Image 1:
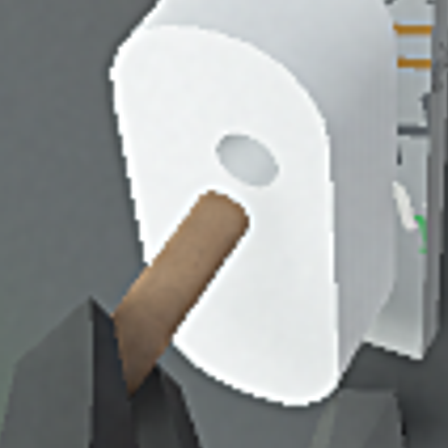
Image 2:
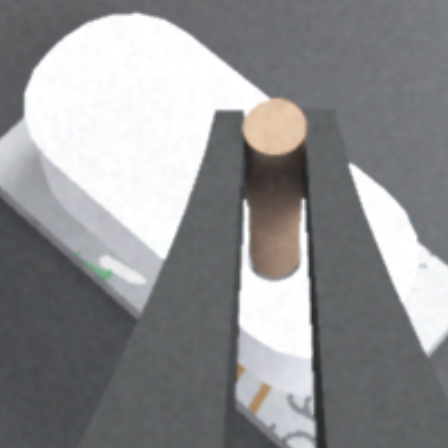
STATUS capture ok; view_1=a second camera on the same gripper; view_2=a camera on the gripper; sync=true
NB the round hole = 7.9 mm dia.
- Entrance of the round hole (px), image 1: [247, 160]
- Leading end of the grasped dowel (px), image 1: [223, 213]
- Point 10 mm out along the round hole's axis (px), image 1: [205, 218]
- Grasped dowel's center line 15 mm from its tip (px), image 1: [153, 310]
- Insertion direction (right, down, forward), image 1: [0.53, -0.70, 0.47]
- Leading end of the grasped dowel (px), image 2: [274, 253]
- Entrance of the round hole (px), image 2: [274, 254]
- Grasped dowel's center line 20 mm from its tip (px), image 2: [274, 186]
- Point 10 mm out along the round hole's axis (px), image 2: [274, 225]
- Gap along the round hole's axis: 11 mm
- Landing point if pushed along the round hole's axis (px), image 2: [274, 284]
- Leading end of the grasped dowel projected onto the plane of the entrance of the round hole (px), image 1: [270, 148]

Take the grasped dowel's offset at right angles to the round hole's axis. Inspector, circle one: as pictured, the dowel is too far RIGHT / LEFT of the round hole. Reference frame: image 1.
Right

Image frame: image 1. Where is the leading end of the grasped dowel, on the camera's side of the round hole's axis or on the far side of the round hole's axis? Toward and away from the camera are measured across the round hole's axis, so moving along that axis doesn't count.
Camera's side

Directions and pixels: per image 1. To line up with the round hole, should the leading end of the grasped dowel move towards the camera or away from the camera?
Away

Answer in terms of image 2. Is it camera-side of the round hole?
Yes.
